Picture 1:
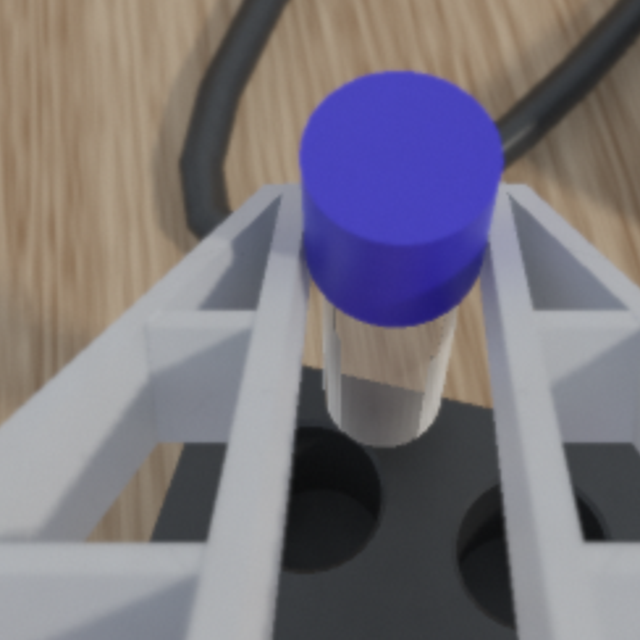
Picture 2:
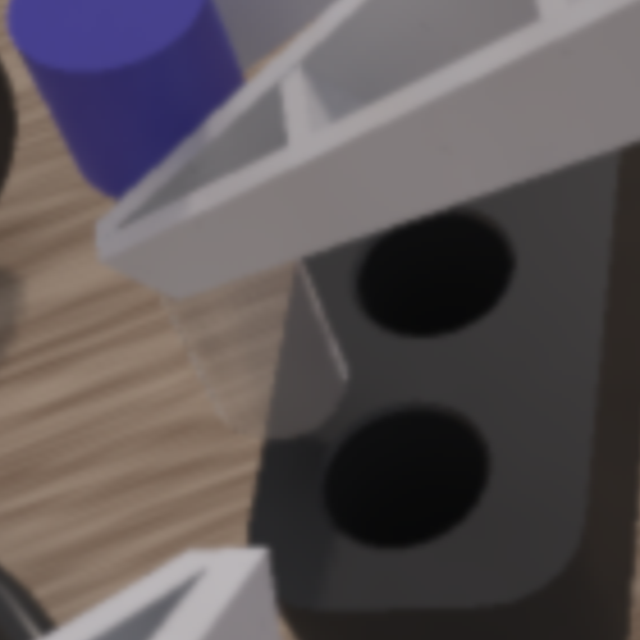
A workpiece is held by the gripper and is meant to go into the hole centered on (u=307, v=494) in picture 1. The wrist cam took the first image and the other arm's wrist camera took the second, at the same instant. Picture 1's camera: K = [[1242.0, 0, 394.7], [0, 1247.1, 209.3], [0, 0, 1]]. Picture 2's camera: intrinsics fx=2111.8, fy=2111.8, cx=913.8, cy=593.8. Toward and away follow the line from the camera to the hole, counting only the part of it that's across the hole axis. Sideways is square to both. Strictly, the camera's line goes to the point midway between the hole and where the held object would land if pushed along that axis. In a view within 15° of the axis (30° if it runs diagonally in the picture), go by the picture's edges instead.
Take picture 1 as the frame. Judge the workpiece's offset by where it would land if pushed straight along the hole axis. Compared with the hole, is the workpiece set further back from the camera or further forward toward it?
Further back
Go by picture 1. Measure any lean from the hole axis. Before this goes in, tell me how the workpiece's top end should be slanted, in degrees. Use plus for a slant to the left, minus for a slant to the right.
+2.0°
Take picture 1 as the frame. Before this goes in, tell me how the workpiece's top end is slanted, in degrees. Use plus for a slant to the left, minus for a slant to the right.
-2.0°
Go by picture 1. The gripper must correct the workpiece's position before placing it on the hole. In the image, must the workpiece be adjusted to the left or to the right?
To the left
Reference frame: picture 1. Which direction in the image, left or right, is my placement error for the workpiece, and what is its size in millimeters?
Right, 9 mm
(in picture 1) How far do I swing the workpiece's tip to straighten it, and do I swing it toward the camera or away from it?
2.9°, toward the camera
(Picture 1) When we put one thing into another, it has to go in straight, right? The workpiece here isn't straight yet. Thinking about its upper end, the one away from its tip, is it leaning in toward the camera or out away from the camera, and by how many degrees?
In toward the camera, 2.9 degrees.
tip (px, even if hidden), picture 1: (382, 393)
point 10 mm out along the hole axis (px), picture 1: (301, 460)
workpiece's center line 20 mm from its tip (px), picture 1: (388, 315)
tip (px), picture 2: (283, 392)
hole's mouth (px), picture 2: (403, 474)
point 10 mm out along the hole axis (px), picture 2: (373, 415)
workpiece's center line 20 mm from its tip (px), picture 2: (219, 251)
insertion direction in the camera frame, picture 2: [0.06, 0.49, 0.87]
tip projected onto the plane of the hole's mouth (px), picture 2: (303, 428)
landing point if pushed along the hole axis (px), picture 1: (383, 416)
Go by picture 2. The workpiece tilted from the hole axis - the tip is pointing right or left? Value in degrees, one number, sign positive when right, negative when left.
-3.2
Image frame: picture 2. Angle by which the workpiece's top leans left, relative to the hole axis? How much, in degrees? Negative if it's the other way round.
-3.2
